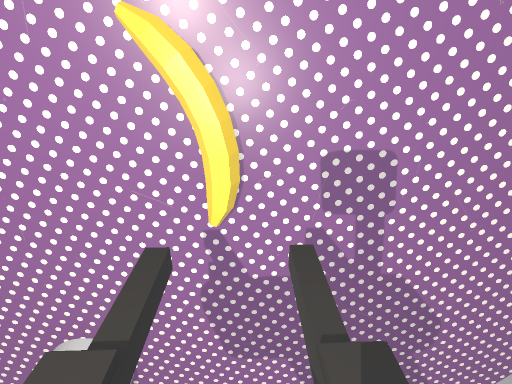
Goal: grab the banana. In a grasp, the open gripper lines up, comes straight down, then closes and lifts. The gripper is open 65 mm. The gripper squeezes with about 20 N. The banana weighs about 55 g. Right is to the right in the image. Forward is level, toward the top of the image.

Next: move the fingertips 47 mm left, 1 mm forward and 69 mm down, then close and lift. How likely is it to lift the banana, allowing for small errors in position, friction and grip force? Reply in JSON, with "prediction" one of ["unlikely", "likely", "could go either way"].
{"prediction": "unlikely"}

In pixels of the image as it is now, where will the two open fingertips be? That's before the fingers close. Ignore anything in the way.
(133, 200) and (217, 199)

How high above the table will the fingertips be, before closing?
8 mm

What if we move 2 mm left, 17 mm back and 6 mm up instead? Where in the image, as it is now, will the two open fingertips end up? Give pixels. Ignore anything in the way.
(168, 287) and (284, 284)

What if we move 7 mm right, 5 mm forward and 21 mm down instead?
(191, 227) and (295, 226)

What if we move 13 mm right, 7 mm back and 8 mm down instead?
(198, 256) and (307, 254)

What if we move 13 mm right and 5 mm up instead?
(193, 260) and (313, 258)
